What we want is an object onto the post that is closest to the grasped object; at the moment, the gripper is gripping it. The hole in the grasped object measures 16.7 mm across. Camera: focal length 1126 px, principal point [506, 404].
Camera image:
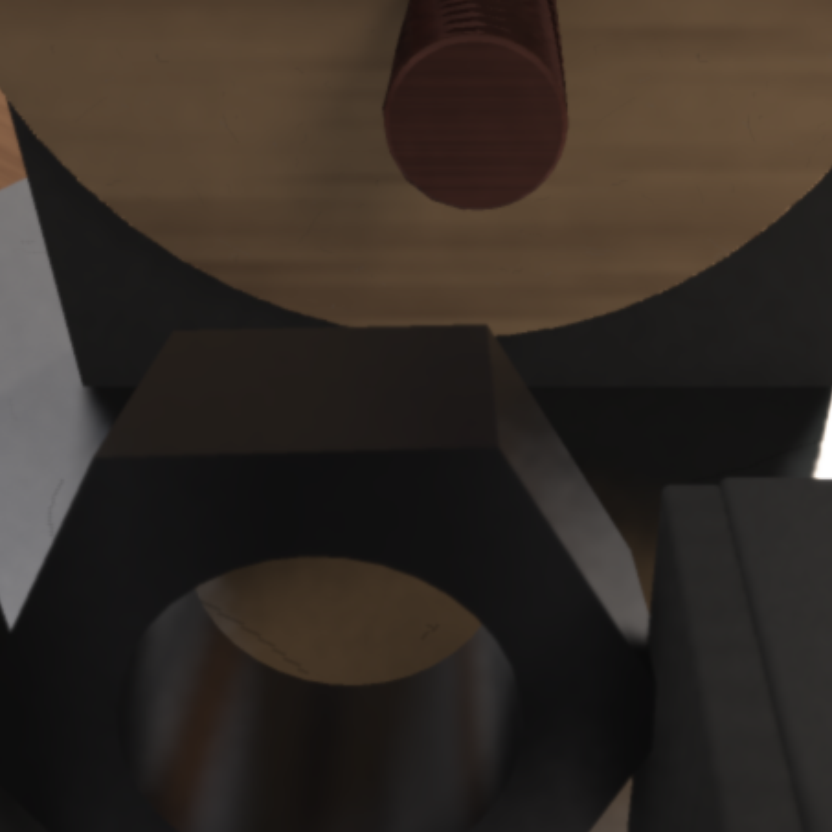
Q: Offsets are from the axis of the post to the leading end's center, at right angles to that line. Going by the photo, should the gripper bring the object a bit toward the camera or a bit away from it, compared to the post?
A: A bit toward the camera, 6 mm.

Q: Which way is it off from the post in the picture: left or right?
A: Left

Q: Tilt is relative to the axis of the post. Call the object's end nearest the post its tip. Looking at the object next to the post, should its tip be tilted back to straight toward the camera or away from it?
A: Its tip should be tilted back toward the camera.
